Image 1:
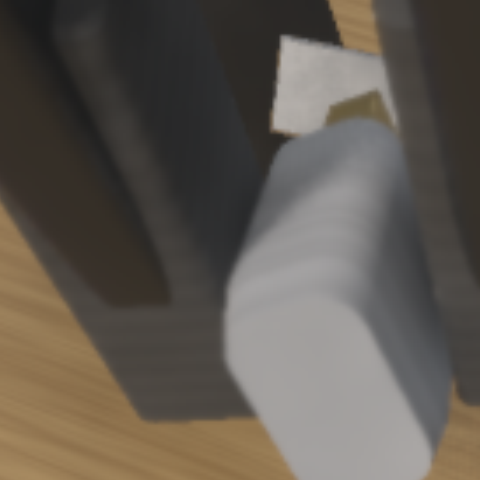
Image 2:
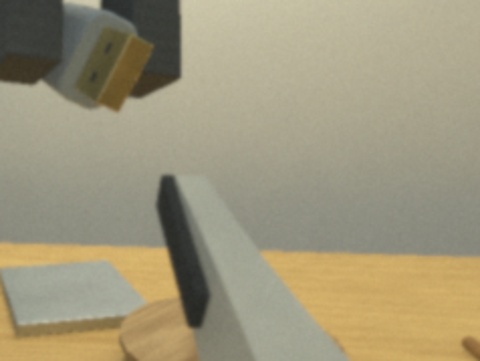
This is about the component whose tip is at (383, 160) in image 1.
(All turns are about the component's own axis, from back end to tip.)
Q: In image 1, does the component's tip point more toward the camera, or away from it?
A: Away

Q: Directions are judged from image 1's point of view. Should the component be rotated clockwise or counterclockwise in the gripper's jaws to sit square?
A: Clockwise

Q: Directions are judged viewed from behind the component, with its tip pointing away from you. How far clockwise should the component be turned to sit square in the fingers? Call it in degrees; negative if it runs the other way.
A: +17
